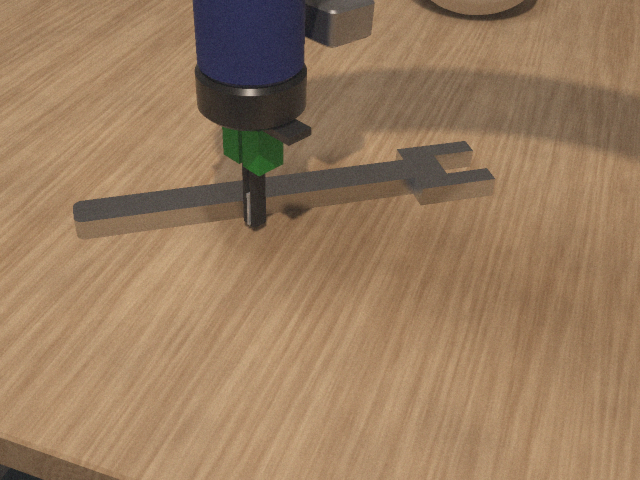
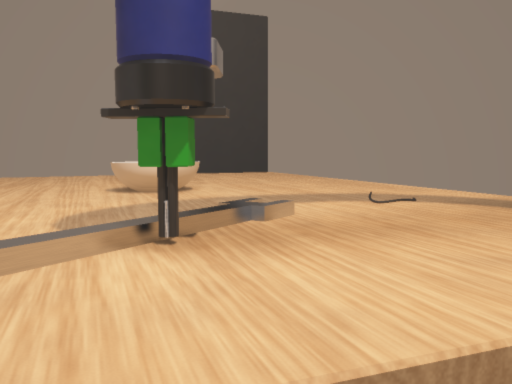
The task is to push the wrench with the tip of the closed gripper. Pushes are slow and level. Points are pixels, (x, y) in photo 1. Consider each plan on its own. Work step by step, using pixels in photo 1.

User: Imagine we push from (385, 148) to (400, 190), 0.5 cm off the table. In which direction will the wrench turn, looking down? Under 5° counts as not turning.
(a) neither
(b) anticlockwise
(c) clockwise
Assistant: Center of mass: (307, 190)
Looking along the push, its line passes 6.9 cm left of the center of mass.
Pushing on the left turns it clockwise.
Answer: c

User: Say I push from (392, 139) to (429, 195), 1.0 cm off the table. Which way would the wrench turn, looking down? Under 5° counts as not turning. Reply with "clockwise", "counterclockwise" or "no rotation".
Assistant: Center of mass: (307, 190)
Looking along the push, its line passes 8.3 cm left of the center of mass.
Pushing on the left turns it clockwise.
Answer: clockwise

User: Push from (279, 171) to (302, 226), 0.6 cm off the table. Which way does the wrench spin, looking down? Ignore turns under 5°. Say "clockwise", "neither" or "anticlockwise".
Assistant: Center of mass: (307, 190)
Looking along the push, its line passes 1.4 cm right of the center of mass.
Pushing on the right turns it counterclockwise.
Answer: anticlockwise
